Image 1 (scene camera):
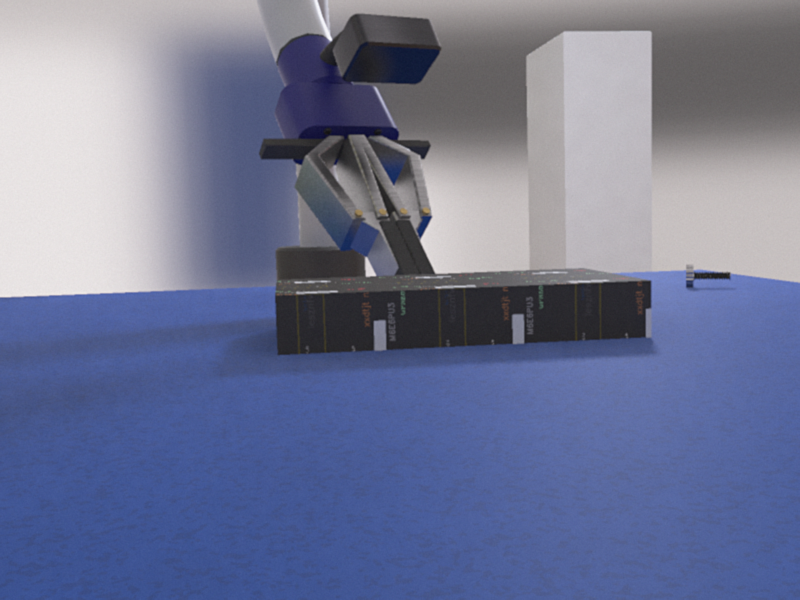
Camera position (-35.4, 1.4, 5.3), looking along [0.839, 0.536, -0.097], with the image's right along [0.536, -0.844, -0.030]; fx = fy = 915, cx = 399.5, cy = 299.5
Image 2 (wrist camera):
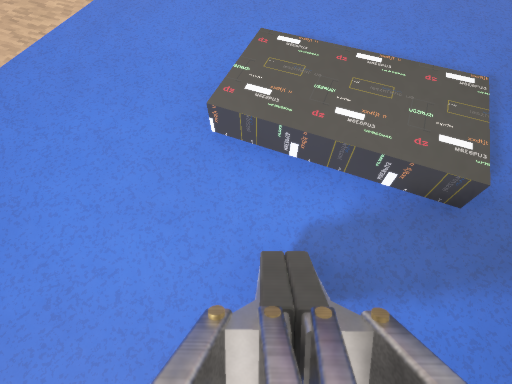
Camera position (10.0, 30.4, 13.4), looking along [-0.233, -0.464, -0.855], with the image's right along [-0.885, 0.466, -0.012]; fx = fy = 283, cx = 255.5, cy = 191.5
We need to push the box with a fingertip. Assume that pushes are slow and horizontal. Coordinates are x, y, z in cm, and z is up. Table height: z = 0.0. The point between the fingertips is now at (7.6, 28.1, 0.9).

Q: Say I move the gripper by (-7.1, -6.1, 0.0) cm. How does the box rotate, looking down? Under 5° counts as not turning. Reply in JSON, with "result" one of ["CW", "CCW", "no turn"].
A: {"result": "no turn"}
